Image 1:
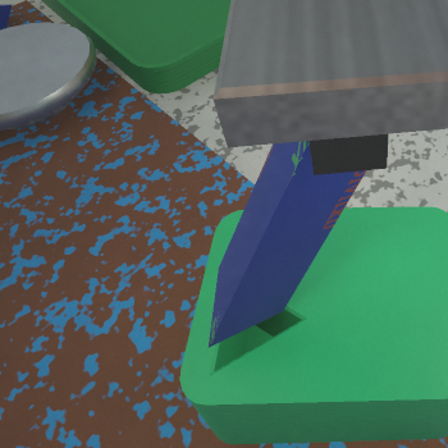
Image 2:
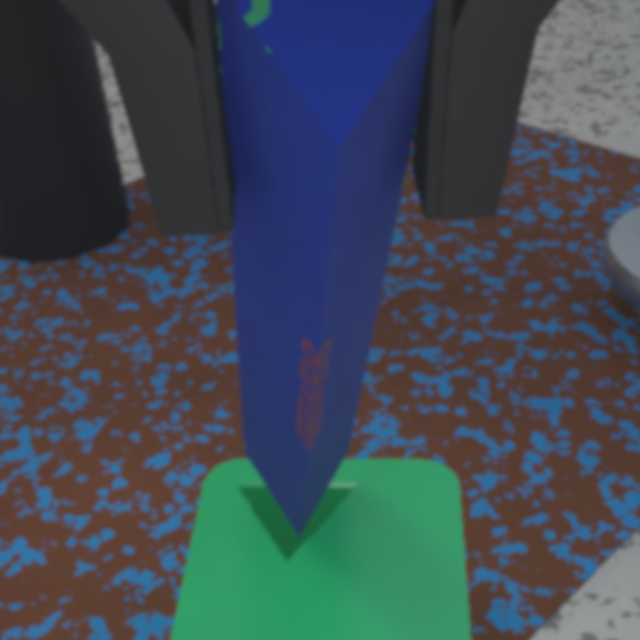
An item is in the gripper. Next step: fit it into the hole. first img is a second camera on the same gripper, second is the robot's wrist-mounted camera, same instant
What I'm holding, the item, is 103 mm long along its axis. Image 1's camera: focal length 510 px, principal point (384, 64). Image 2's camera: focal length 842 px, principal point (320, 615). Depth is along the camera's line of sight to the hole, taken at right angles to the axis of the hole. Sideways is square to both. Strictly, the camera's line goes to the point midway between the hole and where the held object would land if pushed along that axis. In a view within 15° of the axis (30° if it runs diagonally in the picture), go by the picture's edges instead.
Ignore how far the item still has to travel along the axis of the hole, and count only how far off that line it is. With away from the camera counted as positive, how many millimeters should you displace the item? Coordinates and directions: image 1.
-2.4 mm

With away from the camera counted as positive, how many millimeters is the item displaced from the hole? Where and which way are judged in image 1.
2.4 mm

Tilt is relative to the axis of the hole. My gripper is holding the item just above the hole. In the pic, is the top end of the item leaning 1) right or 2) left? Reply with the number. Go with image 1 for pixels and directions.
1

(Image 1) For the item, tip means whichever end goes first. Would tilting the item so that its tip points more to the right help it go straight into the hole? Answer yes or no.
yes

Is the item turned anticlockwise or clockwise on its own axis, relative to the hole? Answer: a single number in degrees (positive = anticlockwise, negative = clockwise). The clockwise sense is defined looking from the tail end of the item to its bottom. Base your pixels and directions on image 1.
6

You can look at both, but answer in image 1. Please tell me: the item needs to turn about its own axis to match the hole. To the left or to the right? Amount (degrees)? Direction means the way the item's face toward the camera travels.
6 degrees left
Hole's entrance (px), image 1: (249, 319)
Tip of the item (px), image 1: (237, 307)
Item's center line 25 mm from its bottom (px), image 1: (263, 256)
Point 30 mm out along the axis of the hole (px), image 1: (229, 268)
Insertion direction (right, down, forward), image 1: [-0.01, 0.75, 0.66]
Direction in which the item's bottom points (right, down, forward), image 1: [-0.41, 0.76, 0.50]
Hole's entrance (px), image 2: (292, 507)
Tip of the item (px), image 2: (297, 479)
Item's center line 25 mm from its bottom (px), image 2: (302, 423)
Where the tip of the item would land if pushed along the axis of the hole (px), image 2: (299, 499)
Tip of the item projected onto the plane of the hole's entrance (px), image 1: (240, 315)
